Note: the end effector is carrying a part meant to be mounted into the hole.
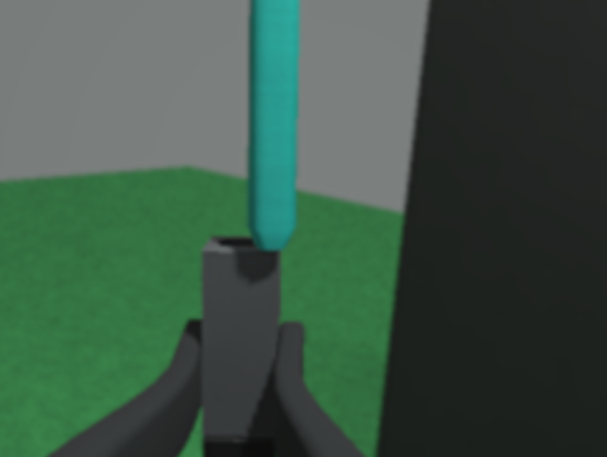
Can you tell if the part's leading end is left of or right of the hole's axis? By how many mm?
5.1 mm right
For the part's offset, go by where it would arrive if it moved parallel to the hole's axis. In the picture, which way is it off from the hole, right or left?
right
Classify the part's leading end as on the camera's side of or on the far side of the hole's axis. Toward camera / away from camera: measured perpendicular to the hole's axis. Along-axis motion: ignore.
camera's side
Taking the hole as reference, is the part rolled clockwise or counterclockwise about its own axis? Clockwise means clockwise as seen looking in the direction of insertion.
counterclockwise
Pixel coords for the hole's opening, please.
(243, 242)
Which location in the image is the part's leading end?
(271, 247)
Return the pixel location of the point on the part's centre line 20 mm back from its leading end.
(272, 134)
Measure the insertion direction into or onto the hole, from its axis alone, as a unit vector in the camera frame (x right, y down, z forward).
[-0.02, 0.99, 0.15]
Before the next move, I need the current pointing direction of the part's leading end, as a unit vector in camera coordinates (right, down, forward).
[-0.02, 0.99, 0.15]
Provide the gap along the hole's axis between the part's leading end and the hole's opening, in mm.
1.1
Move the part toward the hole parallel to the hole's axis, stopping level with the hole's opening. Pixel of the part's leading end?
(270, 253)
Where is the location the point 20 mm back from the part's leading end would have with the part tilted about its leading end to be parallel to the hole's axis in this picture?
(272, 134)
